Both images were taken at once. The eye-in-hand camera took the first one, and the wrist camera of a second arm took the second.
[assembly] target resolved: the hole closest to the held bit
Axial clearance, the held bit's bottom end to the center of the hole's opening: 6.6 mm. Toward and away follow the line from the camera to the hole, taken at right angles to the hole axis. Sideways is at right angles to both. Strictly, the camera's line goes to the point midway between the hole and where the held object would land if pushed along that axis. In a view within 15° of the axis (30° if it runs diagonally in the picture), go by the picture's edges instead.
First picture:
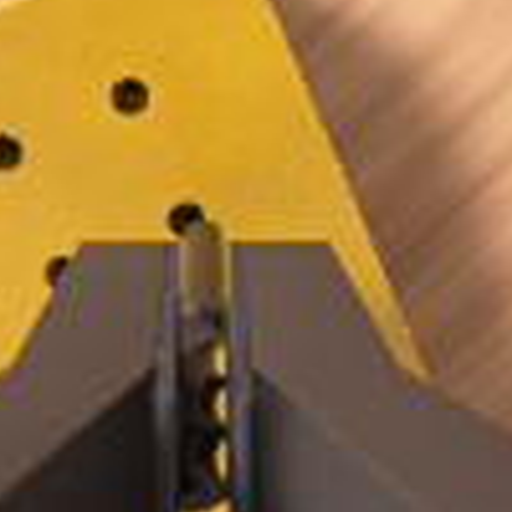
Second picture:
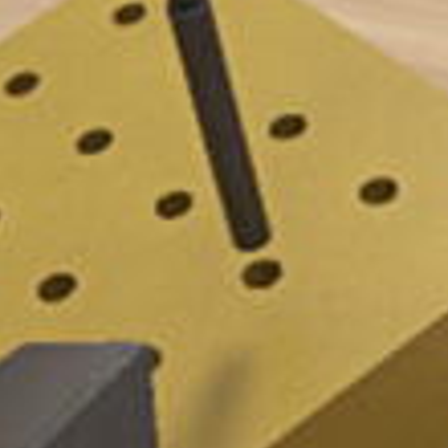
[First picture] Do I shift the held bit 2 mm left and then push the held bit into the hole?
Yes. It's already straight, so go ahead.

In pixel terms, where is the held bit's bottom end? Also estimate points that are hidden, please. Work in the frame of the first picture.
(204, 236)

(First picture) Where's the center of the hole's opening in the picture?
(186, 220)

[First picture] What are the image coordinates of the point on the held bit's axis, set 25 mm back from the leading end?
(204, 308)

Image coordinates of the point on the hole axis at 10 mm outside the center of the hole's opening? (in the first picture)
(185, 244)

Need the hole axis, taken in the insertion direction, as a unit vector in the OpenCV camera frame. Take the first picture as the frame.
[0.00, -0.37, 0.93]

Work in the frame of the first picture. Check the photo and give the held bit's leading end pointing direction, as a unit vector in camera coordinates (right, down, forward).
[0.00, -0.37, 0.93]

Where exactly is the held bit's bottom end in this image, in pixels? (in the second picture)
(252, 240)

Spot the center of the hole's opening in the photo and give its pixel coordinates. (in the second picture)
(261, 274)

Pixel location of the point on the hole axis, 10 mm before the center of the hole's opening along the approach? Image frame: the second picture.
(241, 201)

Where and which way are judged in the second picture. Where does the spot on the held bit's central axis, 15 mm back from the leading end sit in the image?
(220, 124)

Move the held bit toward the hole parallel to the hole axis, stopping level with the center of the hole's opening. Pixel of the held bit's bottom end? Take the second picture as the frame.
(266, 287)

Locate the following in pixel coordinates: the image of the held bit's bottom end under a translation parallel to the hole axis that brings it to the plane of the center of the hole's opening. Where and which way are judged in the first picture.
(204, 221)

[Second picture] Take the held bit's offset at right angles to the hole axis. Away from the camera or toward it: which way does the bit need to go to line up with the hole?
away

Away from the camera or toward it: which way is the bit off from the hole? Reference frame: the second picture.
toward
